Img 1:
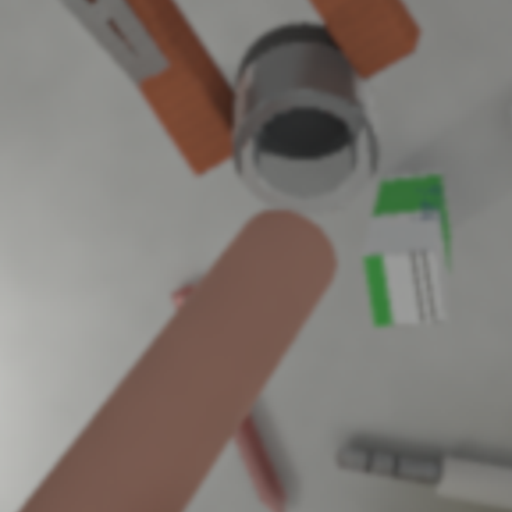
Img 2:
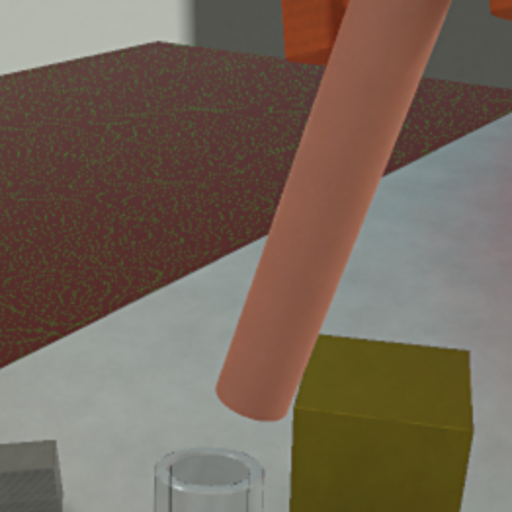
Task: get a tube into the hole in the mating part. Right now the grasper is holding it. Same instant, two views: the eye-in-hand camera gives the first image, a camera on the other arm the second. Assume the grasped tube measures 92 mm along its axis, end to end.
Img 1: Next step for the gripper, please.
Swing the tube's rear end 20° right, pivoting on its leading end. Shift the tube 2.7 mm right and 9.2 mm to the near side. Then slide it straight in.
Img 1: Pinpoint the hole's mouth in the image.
x=305, y=155
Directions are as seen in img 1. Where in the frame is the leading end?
x=286, y=255
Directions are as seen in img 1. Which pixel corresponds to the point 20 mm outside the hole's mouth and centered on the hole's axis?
x=307, y=230
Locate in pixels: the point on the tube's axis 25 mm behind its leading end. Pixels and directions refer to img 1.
x=216, y=353
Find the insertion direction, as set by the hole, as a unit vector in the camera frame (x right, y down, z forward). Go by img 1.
[0.17, -0.44, 0.88]
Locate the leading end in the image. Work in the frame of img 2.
x=251, y=398
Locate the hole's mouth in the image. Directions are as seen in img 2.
x=209, y=467
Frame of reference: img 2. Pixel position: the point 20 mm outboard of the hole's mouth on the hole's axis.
x=212, y=359
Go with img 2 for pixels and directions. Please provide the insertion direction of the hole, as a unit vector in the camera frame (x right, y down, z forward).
[-0.02, 0.98, 0.22]
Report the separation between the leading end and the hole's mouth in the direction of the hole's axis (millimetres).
10.9 mm
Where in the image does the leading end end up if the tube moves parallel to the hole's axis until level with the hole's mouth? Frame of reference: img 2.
x=249, y=454
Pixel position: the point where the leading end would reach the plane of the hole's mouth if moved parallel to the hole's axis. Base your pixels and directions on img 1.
x=286, y=213
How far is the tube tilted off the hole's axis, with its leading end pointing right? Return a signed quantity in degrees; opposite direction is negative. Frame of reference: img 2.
-16
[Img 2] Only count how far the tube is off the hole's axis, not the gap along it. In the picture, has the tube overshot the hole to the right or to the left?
It has overshot to the right.
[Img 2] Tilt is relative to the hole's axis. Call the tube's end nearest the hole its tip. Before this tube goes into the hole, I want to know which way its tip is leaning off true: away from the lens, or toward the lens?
Away from the lens
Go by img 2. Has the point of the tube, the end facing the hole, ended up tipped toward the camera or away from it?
Away from it
